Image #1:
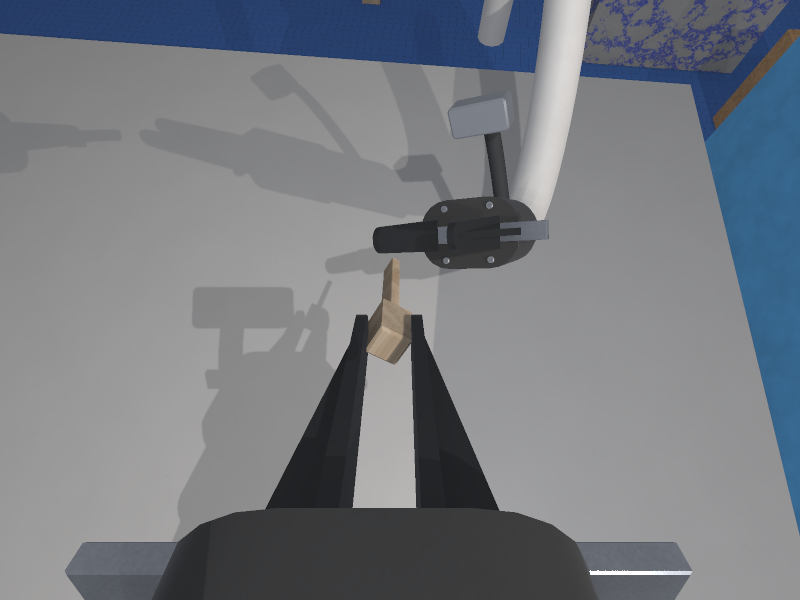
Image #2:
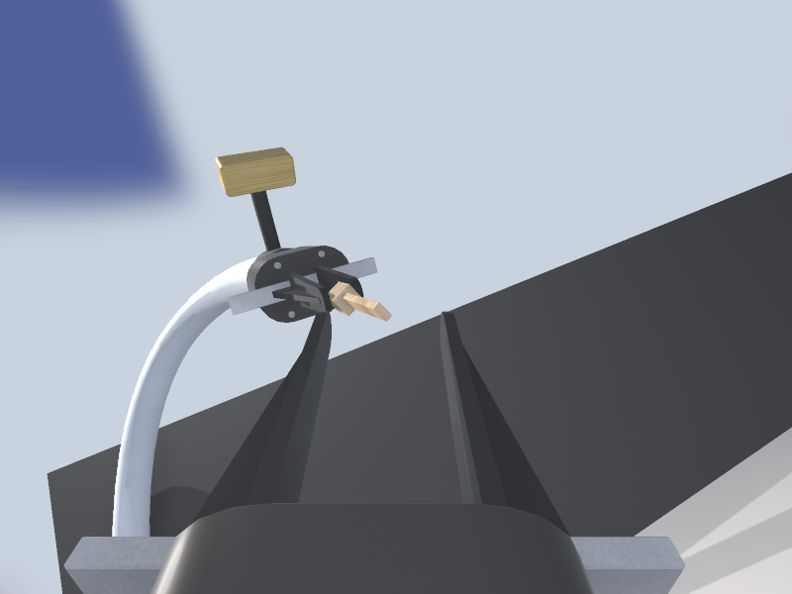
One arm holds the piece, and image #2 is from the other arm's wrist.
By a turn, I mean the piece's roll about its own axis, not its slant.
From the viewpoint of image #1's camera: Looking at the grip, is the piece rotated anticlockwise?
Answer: no
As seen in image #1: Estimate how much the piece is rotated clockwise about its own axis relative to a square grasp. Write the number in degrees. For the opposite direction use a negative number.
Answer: 30
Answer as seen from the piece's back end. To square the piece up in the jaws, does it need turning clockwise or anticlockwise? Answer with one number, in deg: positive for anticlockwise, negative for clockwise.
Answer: 30
